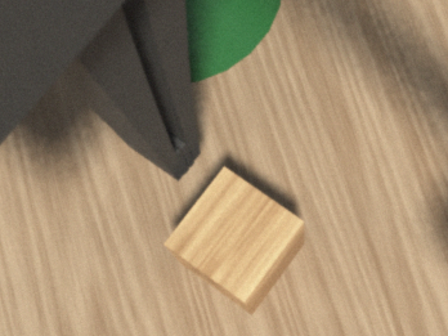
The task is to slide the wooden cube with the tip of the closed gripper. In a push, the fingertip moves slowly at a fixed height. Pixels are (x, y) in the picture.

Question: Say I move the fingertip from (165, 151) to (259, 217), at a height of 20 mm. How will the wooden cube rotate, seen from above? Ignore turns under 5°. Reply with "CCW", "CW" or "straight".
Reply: CW
